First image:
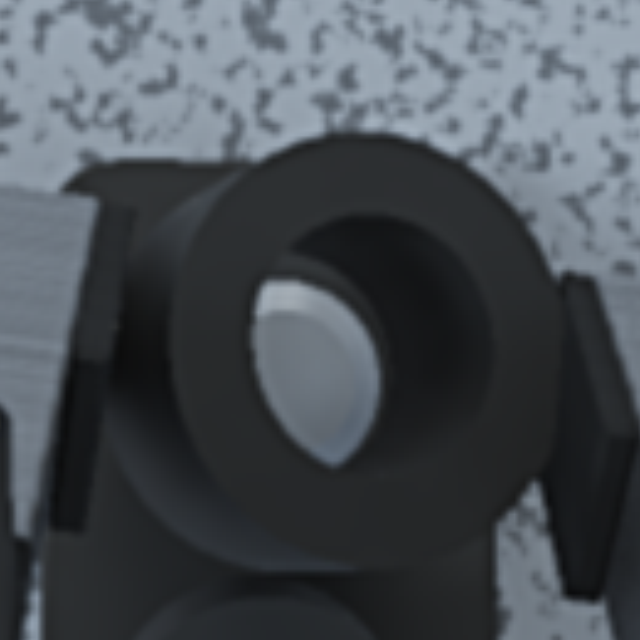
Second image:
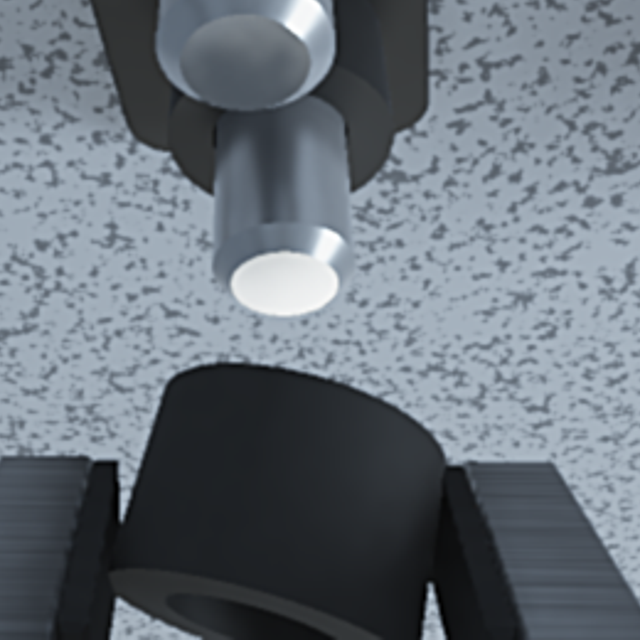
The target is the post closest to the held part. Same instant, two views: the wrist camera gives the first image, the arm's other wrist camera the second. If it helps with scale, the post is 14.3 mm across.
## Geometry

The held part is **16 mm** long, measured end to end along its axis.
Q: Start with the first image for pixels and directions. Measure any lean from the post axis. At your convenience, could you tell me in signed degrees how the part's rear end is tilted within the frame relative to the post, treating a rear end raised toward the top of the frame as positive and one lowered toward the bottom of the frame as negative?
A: +6°
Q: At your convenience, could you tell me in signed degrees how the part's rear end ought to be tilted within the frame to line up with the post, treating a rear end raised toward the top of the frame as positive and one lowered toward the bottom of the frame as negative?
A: -6°
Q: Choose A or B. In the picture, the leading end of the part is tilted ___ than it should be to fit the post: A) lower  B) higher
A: A
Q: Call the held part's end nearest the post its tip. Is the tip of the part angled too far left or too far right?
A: Too far left
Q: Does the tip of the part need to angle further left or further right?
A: Further right
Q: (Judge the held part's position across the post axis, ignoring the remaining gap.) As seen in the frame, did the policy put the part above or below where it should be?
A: Above
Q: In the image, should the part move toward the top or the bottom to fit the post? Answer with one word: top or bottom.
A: bottom
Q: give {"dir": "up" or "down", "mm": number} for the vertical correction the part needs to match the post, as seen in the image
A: {"dir": "down", "mm": 1.1}
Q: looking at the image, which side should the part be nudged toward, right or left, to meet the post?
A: right
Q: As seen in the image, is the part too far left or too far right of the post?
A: Too far left
